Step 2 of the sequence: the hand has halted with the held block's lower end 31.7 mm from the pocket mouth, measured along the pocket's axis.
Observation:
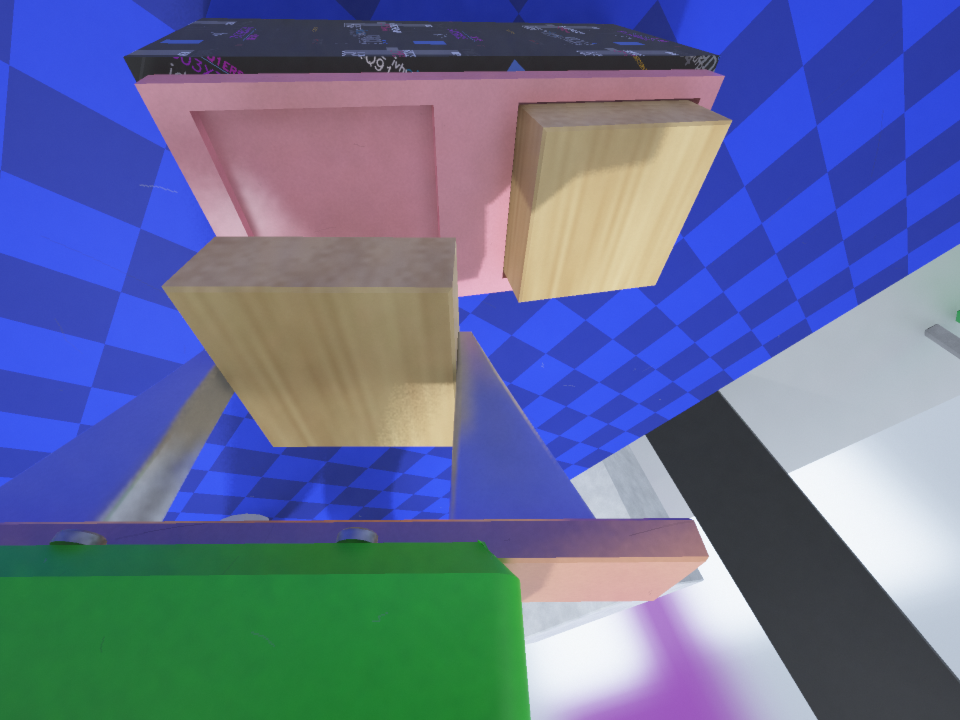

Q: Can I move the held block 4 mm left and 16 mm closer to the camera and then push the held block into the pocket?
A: No. Swing the held block's tail end 13.2° right, pivoting on its leading end. Then make that move, and guide it straight in.

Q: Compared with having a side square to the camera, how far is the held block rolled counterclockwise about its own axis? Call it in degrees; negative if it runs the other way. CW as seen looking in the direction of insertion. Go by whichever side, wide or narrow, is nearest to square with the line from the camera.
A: 25.2
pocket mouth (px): [345, 218]
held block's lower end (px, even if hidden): [362, 327]
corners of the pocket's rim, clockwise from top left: [189, 111], [433, 104], [442, 285], [279, 303]
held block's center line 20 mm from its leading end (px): [344, 379]
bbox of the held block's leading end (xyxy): [222, 237, 459, 389]
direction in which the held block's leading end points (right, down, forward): [-0.01, -0.70, 0.71]
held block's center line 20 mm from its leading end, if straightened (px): [364, 381]
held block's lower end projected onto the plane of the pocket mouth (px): [360, 264]
